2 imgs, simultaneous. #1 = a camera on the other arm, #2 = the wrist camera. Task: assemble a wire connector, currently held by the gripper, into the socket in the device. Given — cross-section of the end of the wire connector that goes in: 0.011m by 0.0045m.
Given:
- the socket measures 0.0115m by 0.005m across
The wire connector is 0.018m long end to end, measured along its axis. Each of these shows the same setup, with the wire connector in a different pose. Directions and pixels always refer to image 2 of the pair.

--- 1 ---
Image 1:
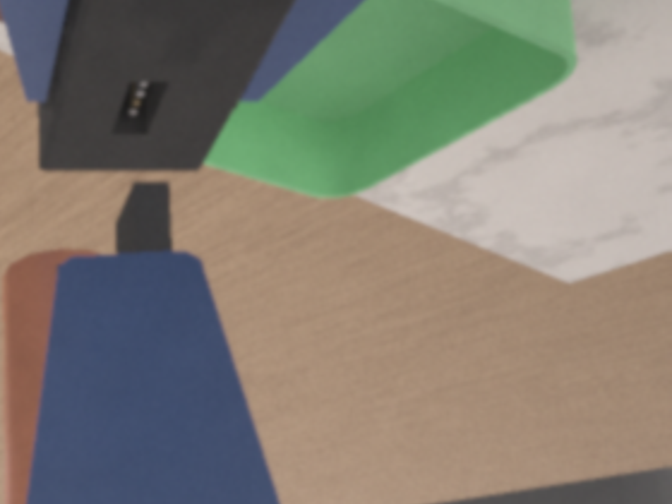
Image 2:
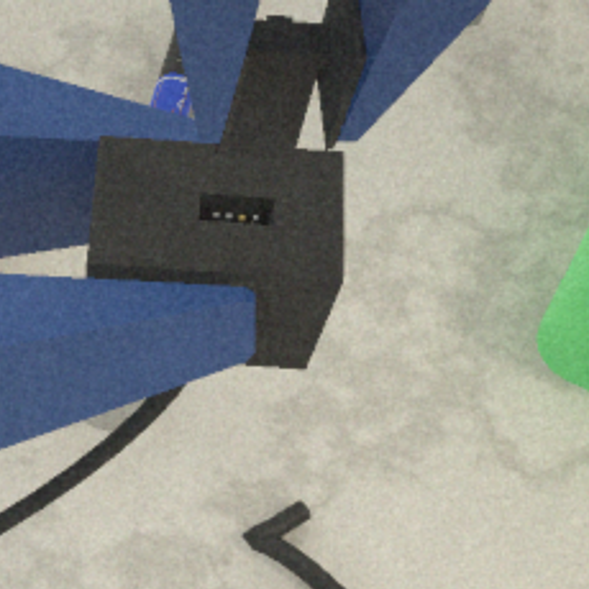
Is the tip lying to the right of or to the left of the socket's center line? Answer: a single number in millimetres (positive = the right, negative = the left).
0.1

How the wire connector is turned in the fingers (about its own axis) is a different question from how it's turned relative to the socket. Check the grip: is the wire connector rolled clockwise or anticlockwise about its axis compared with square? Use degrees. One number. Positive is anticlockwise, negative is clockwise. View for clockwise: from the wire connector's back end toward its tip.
-6

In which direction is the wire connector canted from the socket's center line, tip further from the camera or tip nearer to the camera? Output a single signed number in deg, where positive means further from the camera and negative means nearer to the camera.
0

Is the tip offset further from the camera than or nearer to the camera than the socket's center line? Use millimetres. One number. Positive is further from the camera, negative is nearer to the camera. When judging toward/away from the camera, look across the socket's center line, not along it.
-0.2
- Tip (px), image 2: (253, 145)
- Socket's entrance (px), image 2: (237, 209)
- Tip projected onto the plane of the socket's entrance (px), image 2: (237, 210)

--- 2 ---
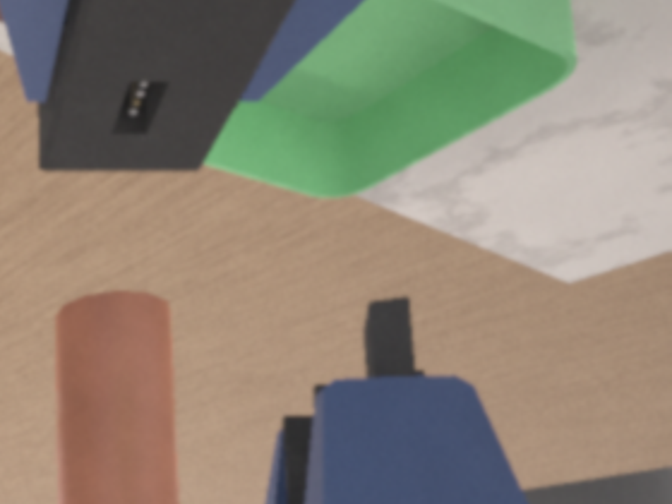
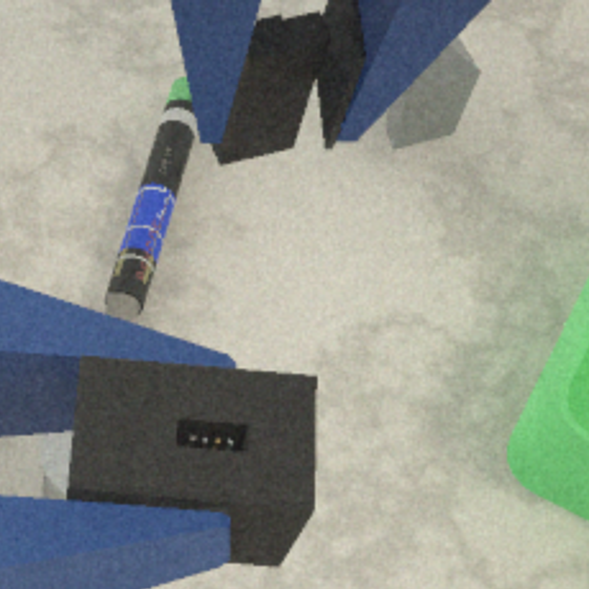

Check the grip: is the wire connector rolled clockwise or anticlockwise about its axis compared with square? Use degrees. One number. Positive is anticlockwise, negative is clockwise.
16

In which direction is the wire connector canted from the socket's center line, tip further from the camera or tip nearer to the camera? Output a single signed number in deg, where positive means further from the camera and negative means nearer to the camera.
0

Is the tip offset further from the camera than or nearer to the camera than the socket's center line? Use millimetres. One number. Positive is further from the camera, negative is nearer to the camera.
29.2
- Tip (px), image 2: (250, 146)
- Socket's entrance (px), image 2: (213, 435)
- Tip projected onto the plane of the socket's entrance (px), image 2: (216, 277)

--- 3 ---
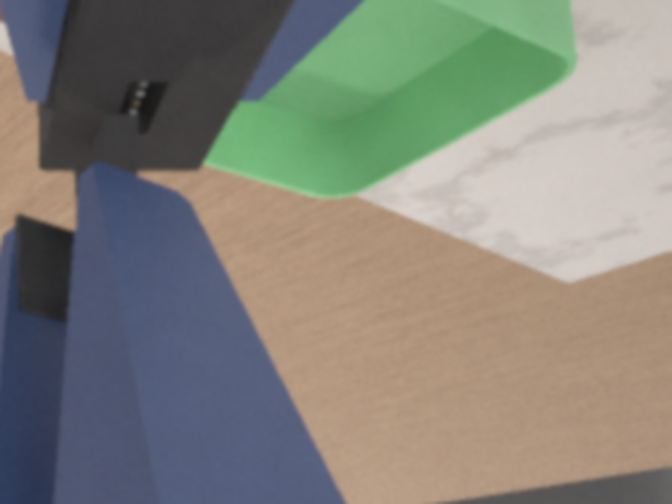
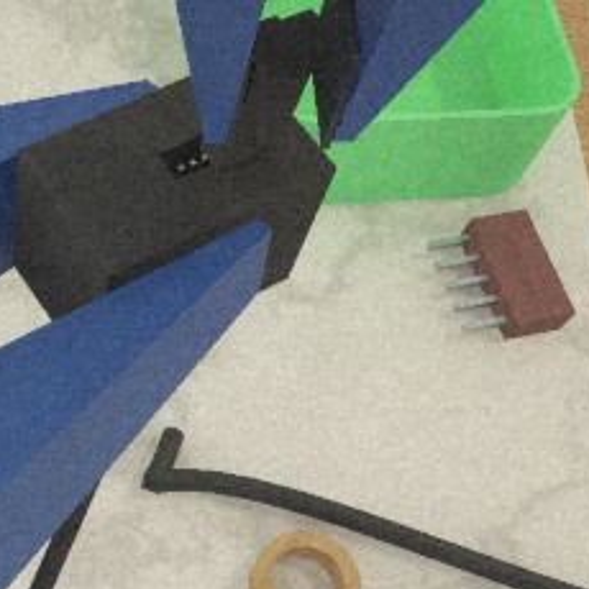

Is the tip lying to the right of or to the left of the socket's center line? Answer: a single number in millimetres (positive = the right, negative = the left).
5.0

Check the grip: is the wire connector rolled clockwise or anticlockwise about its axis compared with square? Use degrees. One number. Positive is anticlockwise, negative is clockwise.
31

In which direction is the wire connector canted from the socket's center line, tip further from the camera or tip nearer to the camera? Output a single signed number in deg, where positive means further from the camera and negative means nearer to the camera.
-2

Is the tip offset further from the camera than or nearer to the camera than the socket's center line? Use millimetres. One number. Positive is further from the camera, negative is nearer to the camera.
1.8
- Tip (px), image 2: (238, 148)
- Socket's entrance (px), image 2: (201, 151)
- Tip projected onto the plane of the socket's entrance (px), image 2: (237, 151)

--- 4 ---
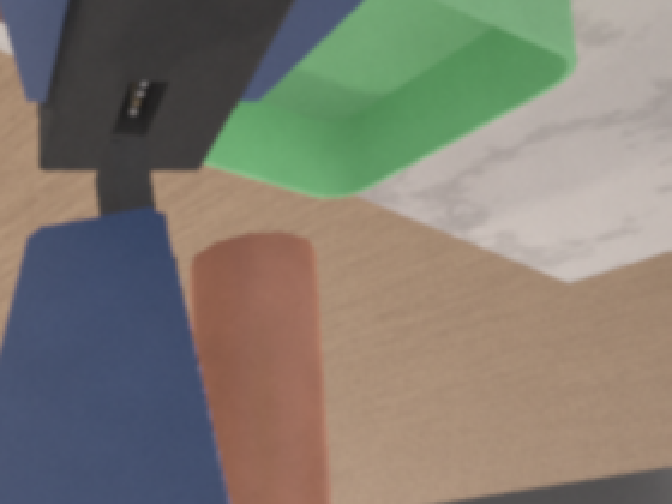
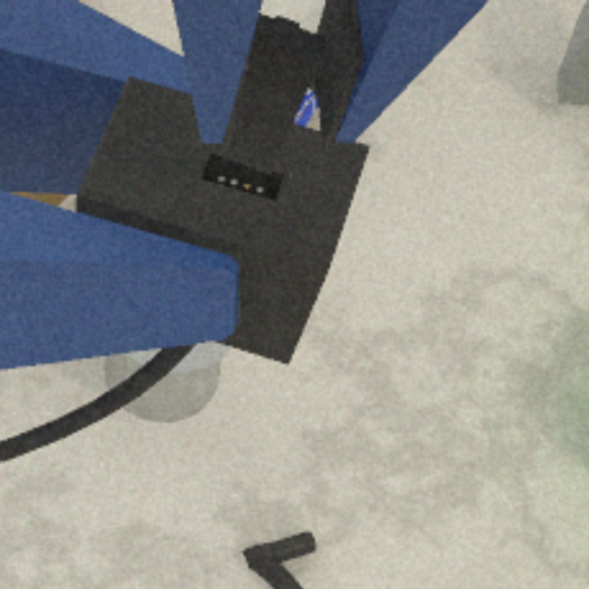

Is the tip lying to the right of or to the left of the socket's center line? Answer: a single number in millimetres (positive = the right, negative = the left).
-1.7

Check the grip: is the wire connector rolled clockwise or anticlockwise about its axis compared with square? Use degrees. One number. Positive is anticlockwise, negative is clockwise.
-20

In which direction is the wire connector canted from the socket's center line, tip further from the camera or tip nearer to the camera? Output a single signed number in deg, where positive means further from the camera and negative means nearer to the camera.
-7

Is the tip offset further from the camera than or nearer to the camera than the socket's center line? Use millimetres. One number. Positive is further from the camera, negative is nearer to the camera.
-3.1
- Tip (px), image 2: (237, 152)
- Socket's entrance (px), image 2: (242, 176)
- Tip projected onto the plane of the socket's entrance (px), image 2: (227, 191)
